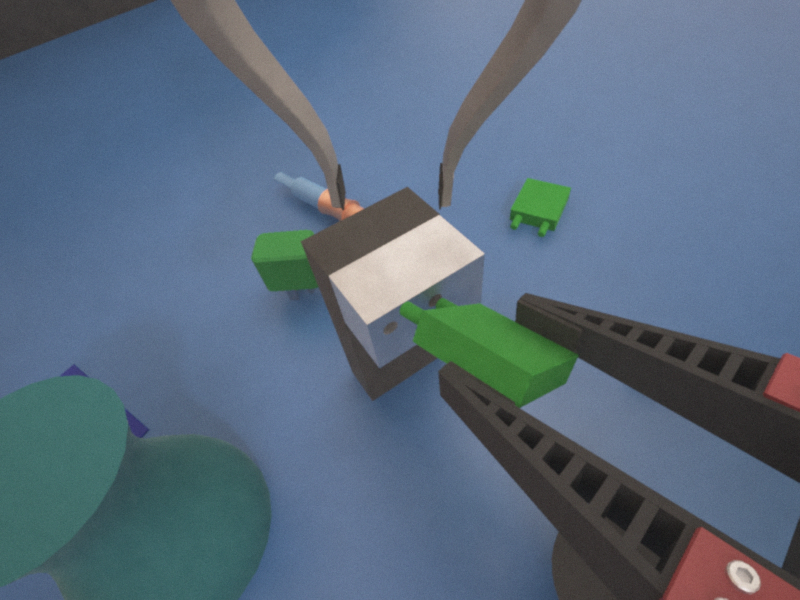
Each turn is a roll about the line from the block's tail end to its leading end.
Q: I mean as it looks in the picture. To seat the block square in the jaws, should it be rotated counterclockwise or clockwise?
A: counterclockwise
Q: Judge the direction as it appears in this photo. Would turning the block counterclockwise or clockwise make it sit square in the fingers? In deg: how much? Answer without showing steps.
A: counterclockwise, 31 degrees
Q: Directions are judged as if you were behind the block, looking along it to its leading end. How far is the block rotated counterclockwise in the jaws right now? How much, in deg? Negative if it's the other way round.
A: -31
